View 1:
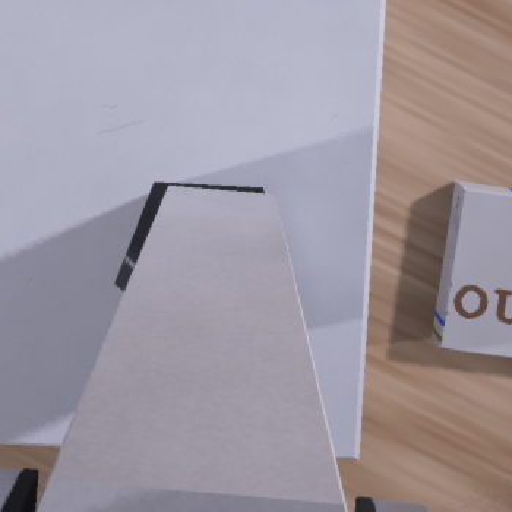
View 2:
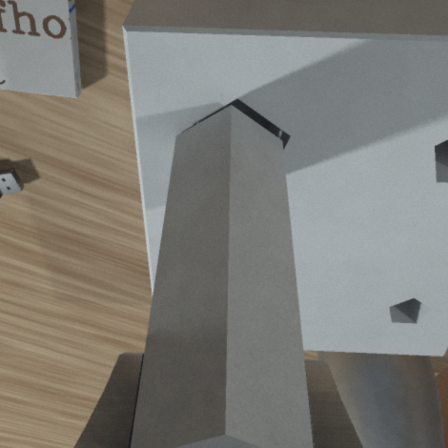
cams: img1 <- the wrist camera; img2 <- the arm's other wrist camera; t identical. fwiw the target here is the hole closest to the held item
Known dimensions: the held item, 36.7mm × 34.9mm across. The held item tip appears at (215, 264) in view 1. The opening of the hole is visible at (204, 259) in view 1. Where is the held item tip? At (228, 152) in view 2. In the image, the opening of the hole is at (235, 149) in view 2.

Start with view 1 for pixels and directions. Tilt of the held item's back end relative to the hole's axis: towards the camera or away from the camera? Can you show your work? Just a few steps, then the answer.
If it were straight, the held item would be seen about 20° from end-on
It's seen about 17° from end-on
Its back end leans 20 - 17 = 3° towards the camera, so its tip points away from the camera
Answer: towards

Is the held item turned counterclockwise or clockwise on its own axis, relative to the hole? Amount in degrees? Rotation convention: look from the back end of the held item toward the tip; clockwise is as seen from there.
clockwise, 2°

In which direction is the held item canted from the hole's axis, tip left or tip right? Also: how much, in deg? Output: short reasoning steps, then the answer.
Tip at (215, 264)
50 mm back along its center line: (207, 366)
If it were straight, that would be at (213, 384)
The difference has a component of 6.7 px left
At about 6.7 px/mm, that's 6.7 / 6.7 = 1.0 mm
Its back end leans asin(1.0 / 50) = 1° that way, so its tip points right
Answer: right, 1°
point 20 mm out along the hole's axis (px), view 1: (202, 297)
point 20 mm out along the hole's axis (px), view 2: (234, 183)
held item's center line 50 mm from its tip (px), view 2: (226, 258)
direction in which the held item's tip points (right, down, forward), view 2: [0.02, -0.70, 0.72]
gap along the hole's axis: 2.3 mm
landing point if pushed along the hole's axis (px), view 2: (228, 148)
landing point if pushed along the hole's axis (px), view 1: (215, 260)

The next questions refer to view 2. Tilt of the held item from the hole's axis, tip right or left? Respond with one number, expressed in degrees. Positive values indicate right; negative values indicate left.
-1

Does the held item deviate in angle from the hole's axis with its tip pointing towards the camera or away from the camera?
towards
